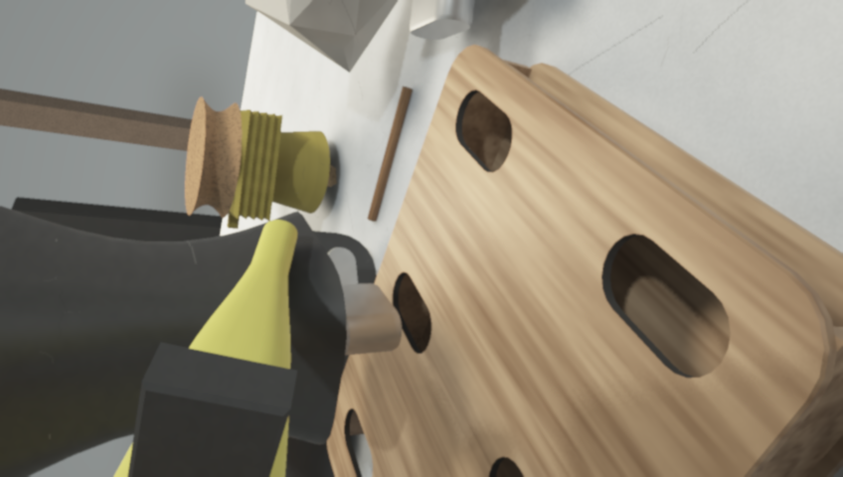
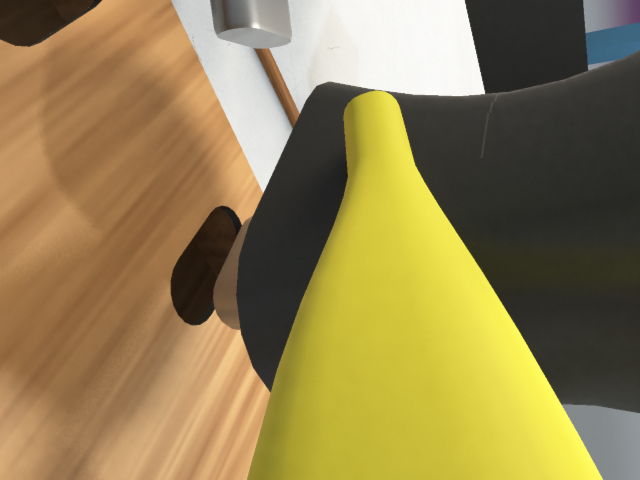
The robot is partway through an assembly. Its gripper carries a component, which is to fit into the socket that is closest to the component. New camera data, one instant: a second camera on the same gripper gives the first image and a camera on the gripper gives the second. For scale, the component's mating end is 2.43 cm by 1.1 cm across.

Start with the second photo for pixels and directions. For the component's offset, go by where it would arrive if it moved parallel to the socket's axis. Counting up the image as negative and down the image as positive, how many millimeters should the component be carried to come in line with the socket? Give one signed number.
-1.6 mm

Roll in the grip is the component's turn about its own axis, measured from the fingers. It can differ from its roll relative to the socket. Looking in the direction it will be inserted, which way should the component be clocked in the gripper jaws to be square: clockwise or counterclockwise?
Clockwise

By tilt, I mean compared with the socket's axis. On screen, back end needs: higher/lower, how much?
Lower, 2°

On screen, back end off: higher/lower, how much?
Higher, 2°

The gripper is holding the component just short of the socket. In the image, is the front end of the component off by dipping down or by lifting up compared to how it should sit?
down

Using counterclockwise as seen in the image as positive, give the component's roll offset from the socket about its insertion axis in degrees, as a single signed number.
8

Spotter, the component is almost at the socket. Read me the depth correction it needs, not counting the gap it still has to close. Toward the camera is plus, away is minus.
-1.6 mm

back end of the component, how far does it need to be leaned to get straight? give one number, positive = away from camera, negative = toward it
+4°

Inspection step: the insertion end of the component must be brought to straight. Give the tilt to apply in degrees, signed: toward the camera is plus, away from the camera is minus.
4°
